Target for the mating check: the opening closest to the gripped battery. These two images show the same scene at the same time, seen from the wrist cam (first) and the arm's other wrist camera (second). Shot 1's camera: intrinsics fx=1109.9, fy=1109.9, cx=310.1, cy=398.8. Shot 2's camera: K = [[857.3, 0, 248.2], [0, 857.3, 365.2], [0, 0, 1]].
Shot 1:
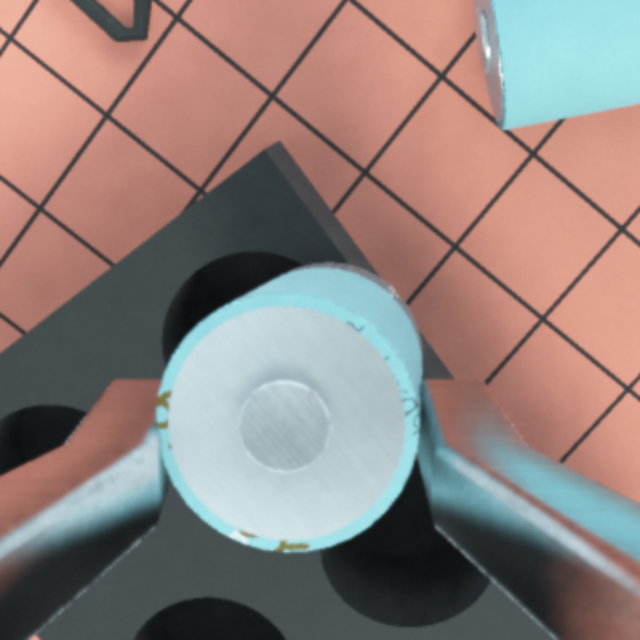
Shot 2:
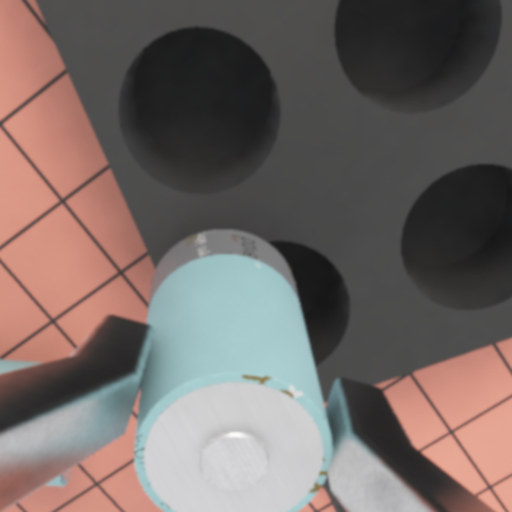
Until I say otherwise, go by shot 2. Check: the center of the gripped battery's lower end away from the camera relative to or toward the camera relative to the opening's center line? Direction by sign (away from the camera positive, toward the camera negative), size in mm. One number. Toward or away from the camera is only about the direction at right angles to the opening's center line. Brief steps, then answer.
Shot 2: tip at (222, 296), opening at (277, 311)
Shot 1: tip at (329, 355), opening at (255, 345)
Let g be the gap along the axis, d the offset away from shot 2's camera, and s the offset to the right in shot 2
s ≈ -12.2 mm
In shot 2 it looks -5.2 mm out along the axis: 0.37 g + 0.93 d + 0.08 s = -5.2
In shot 1 it looks -3.6 mm out along the axis: 0.24 g - 0.7 d + 0.67 s = -3.6
Solving: g = 2.7 mm, d = -5.6 mm
Answer: -5.6
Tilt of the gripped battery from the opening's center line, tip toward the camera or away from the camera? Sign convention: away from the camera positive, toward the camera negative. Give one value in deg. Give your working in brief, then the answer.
If it were straight, the gripped battery would be seen about 20° from end-on
It's seen about 26° from end-on
Its back end leans 26 - 20 = 6° away from the camera, so its tip points toward the camera
Answer: -6
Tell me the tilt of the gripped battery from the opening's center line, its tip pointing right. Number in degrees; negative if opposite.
-1
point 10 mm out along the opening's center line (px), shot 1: (250, 358)
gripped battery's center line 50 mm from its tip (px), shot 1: (296, 408)
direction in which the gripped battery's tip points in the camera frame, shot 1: [0.11, -0.18, 0.98]
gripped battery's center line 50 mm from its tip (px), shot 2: (231, 421)
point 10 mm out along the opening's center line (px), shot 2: (279, 328)
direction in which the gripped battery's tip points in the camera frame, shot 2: [-0.06, -0.51, 0.86]
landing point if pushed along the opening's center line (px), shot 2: (222, 292)
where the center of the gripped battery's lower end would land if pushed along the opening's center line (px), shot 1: (329, 352)
